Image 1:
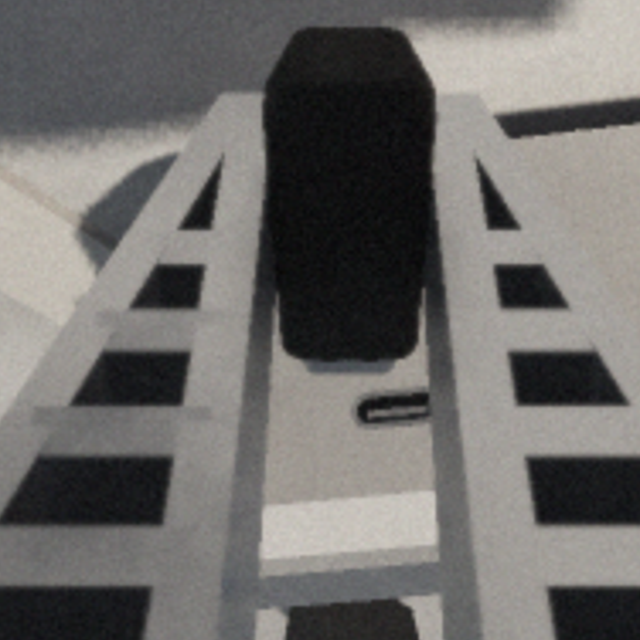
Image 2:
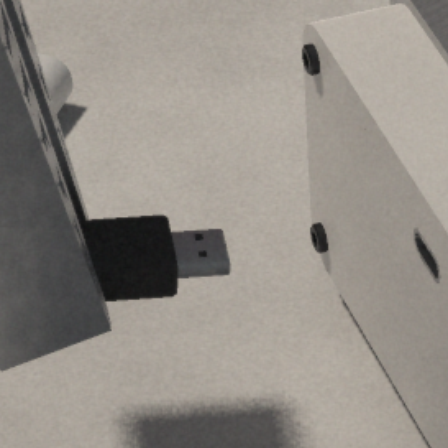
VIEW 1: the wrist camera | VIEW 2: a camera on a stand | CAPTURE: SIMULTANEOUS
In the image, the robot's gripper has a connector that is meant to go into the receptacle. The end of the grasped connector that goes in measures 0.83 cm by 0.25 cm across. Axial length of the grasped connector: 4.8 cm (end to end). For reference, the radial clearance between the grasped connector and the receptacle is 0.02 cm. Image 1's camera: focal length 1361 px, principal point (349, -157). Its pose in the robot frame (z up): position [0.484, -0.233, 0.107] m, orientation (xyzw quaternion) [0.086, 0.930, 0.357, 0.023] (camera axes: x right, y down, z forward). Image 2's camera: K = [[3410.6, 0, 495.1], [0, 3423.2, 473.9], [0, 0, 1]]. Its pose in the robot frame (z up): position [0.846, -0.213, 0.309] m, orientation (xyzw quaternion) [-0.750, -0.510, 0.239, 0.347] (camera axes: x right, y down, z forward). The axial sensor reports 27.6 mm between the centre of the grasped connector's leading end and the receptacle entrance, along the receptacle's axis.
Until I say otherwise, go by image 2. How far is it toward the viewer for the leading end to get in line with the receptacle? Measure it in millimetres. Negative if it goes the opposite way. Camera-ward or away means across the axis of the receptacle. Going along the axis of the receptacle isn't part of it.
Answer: -5.5
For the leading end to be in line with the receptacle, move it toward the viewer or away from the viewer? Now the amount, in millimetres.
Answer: away, 5.5 mm
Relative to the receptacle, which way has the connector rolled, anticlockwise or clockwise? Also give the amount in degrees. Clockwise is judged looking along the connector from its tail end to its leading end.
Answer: clockwise, 1.3 deg
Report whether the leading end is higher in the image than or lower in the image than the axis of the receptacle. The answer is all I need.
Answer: higher
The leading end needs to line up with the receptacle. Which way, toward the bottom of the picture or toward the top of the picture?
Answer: down
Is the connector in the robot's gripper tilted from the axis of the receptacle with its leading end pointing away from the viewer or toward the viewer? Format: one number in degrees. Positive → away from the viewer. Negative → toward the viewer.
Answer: -5.7
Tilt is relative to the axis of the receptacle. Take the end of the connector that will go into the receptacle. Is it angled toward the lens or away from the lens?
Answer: Toward the lens
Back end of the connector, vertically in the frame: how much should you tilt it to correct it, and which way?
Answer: 9.1°, down
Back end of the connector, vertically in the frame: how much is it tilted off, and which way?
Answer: 9.1°, up
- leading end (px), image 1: (349, 361)
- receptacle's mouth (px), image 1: (396, 408)
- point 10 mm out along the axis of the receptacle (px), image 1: (381, 364)
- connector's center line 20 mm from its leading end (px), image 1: (349, 256)
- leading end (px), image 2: (226, 251)
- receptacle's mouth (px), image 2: (426, 255)
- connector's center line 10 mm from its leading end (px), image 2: (148, 256)
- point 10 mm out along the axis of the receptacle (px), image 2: (355, 272)
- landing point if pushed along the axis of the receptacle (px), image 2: (426, 205)
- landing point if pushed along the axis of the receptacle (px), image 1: (396, 487)
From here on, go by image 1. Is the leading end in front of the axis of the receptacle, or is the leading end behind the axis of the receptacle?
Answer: in front
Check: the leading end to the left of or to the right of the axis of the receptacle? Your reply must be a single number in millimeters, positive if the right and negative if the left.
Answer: -2.8
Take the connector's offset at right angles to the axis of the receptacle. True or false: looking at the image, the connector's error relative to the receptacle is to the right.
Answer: False
